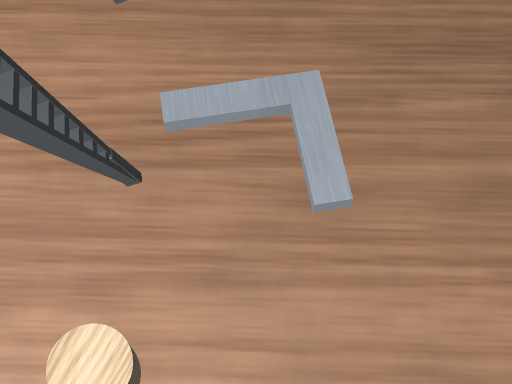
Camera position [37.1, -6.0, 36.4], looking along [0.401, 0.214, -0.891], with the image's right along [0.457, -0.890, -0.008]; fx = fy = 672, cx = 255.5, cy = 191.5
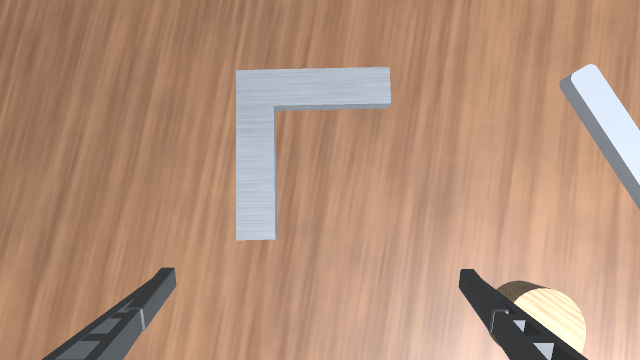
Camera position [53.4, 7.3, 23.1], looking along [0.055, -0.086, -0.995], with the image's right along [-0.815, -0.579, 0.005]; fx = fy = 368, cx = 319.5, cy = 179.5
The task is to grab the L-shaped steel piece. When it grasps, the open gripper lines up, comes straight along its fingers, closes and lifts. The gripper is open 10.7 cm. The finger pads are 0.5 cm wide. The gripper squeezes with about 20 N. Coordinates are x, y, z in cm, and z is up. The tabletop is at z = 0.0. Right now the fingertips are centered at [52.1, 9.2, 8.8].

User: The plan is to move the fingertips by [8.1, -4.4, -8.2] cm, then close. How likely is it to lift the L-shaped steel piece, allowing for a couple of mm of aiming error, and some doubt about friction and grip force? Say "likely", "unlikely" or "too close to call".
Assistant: likely

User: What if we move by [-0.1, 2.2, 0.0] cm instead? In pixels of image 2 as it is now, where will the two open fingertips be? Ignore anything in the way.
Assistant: [144, 327] and [429, 328]

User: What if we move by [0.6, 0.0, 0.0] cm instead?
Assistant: [163, 266] and [444, 268]

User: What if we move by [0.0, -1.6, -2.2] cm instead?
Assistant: [217, 238] and [459, 240]

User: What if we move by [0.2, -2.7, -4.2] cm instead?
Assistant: [238, 214] and [454, 216]
